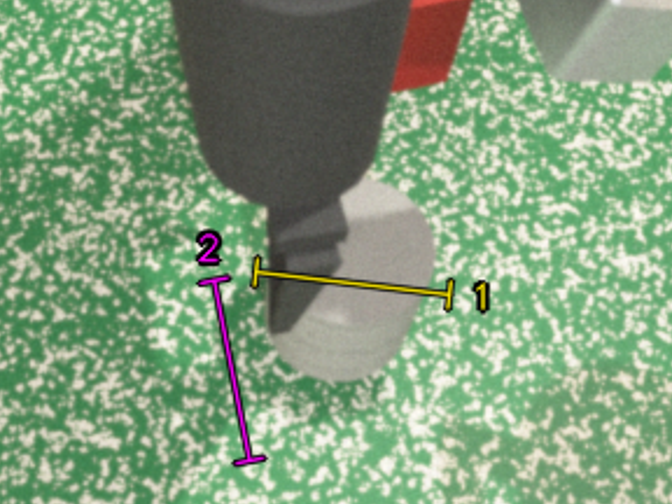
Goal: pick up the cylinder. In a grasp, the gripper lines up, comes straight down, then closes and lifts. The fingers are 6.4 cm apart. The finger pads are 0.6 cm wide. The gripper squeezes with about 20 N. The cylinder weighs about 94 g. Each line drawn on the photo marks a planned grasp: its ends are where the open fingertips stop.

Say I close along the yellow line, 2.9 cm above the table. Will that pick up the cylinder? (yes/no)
yes
